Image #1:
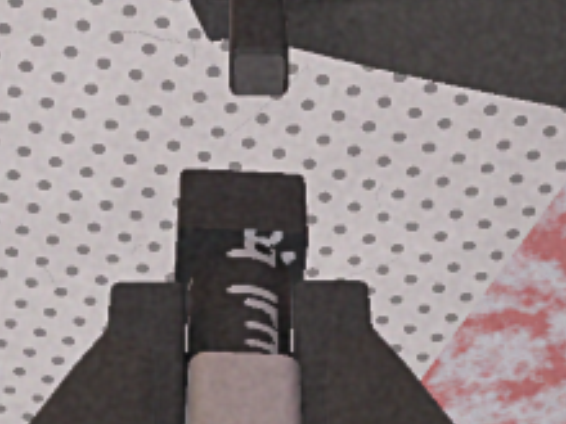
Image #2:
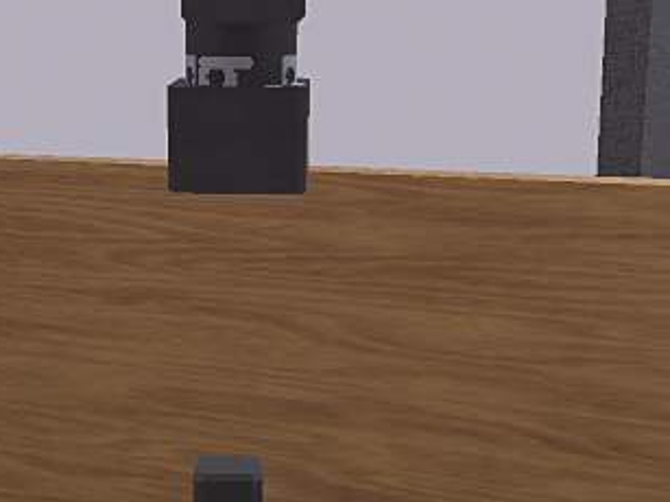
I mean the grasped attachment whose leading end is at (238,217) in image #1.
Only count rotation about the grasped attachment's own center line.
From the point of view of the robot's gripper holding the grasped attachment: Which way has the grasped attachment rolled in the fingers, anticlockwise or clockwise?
clockwise
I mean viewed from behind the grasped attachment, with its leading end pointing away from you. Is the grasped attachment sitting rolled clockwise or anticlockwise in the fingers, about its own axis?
clockwise
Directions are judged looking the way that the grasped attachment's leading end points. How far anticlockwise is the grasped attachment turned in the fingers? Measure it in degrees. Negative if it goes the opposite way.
-4
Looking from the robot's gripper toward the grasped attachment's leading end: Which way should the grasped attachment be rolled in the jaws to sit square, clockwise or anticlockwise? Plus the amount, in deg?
anticlockwise, 4°
